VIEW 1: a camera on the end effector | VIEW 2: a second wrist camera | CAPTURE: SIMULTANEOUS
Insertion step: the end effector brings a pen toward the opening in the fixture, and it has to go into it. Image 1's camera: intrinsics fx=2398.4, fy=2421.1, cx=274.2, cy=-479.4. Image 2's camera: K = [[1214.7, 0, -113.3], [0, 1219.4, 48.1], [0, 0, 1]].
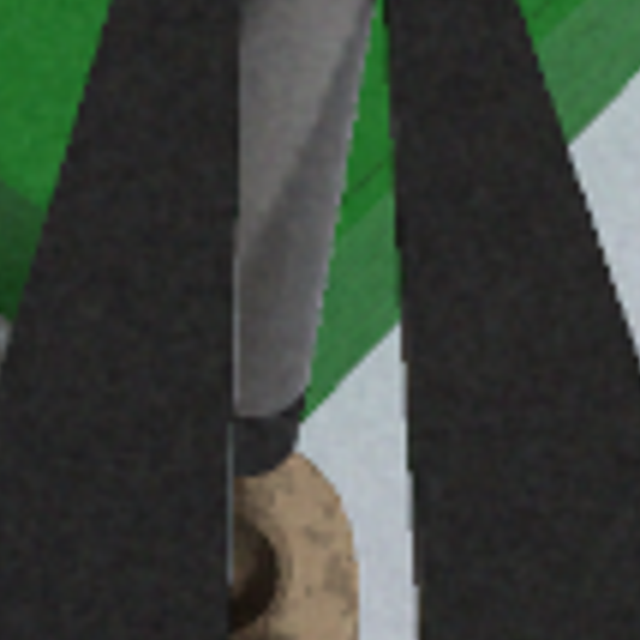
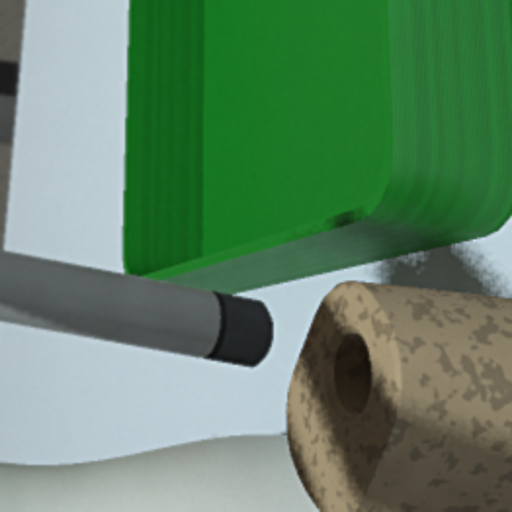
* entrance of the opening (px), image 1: (211, 565)
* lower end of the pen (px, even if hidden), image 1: (239, 432)
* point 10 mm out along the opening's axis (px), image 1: (210, 490)
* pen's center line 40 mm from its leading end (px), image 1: (293, 82)
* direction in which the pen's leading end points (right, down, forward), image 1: [-0.10, 0.82, 0.56]
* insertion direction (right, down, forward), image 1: [0.00, 0.83, 0.56]
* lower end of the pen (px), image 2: (260, 334)
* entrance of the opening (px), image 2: (346, 372)
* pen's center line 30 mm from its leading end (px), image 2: (61, 297)
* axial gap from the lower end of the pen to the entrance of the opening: 12.8 mm
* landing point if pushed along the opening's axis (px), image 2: (344, 343)
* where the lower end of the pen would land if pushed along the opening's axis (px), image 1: (240, 527)
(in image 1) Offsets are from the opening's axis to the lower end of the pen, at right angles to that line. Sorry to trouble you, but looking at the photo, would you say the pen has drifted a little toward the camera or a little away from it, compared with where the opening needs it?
away
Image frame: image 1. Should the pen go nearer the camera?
Yes
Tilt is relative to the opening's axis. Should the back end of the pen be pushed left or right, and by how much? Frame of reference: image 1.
Left, 6°
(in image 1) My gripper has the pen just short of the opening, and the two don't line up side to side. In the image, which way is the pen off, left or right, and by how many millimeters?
Right, 2.4 mm
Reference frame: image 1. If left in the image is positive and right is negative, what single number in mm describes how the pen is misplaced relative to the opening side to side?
-2.4 mm
